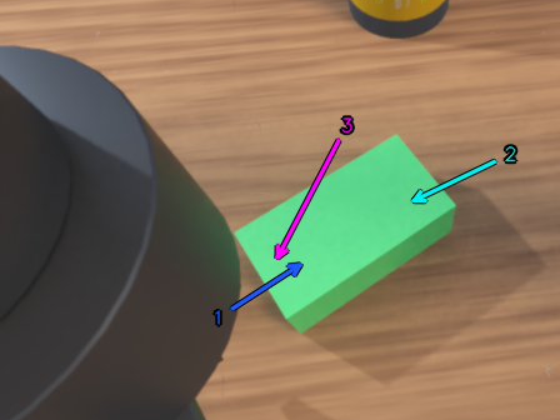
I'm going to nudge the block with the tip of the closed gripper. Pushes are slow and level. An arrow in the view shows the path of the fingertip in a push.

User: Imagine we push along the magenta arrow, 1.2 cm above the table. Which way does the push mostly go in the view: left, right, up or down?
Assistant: down

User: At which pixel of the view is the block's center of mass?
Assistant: (349, 232)

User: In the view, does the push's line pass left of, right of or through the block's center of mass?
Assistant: Left of it

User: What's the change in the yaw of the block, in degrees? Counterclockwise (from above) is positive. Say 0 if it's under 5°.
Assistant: 21
